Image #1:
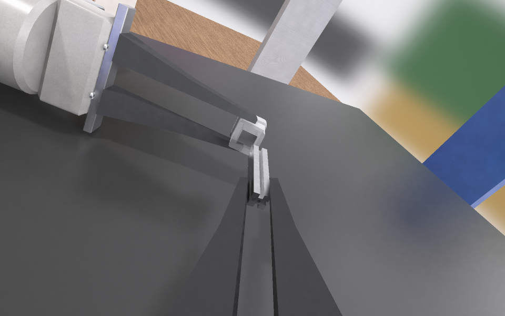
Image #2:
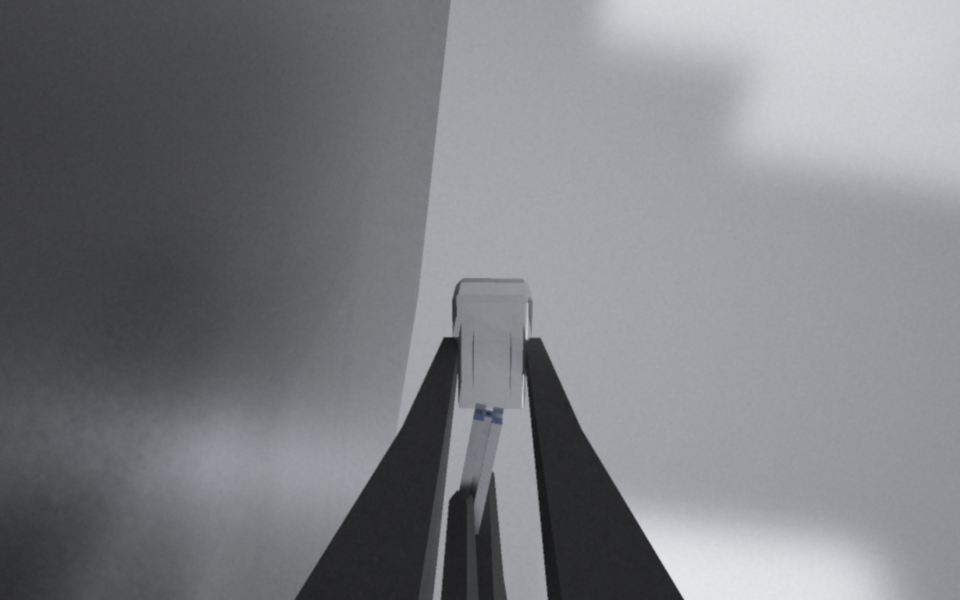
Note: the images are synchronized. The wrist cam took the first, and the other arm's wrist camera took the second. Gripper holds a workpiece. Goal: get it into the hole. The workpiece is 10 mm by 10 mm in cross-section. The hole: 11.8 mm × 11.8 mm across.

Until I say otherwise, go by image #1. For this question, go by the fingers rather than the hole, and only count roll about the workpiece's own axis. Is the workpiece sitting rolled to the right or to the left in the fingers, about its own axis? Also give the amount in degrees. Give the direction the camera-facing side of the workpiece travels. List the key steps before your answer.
Across its tip, its midline runs from [250, 150] to [264, 155]
Square in the fingers, that would run from [250, 152] to [264, 152]
So it's rolled about 22° to the right
Final answer: Right, 22°
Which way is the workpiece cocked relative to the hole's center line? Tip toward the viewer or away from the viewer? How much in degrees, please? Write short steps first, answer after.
If it were straight, the workpiece would be seen about 21° from end-on
It's seen about 32° from end-on
Its rear end leans 32 - 21 = 11° away from the viewer, so its tip points toward the viewer
Final answer: Toward, 11°
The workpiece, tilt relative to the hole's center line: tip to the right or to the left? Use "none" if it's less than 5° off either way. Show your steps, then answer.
Tip at [257, 152]
30 mm back along its center line: [258, 179]
If it were straight, that would be at [256, 170]
The difference has a component of 2.3 px to the right
At about 1.67 px/mm, that's 2.3 / 1.67 = 1.4 mm
Its rear end leans asin(1.4 / 30) = 3° that way, so its tip points to the left
Final answer: none
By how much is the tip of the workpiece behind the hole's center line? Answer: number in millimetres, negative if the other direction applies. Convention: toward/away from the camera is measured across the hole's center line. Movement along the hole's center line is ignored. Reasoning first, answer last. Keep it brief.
Image #1: tip at [257, 152], hole at [246, 140]
Image #2: tip at [488, 413], hole at [491, 393]
Let g be the gap along the axis, d the offset away from image #1's camera, and s the offset to the right in image #1
s ≈ 8.5 mm
In image #1 it looks 7.5 mm out along the axis: 0.32 g + 0.95 d - 0.06 s = 7.5
In image #2 it looks 6.8 mm out along the axis: 0.9 g - 0.16 d - 0.41 s = 6.8
Solving: g = 12.2 mm, d = 4.3 mm
Final answer: +4.3
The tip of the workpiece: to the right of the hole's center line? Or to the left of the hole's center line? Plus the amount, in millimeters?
Right, 8.5 mm
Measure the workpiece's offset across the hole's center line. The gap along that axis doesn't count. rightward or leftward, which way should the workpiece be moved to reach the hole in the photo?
leftward
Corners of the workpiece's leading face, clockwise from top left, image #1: [253, 144], [267, 149], [261, 160], [248, 156]
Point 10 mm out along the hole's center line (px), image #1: [246, 144]
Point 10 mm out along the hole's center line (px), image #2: [491, 421]
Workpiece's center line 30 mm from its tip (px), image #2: [474, 481]
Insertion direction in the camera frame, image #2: [0.00, -0.96, -0.27]
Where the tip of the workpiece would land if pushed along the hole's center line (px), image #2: [488, 381]
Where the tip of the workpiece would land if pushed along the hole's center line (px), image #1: [257, 146]
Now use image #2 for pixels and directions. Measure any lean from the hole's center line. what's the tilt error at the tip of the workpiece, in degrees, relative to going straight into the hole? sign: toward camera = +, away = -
+7°
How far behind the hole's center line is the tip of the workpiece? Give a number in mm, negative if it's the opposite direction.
+9.5
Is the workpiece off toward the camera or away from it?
away
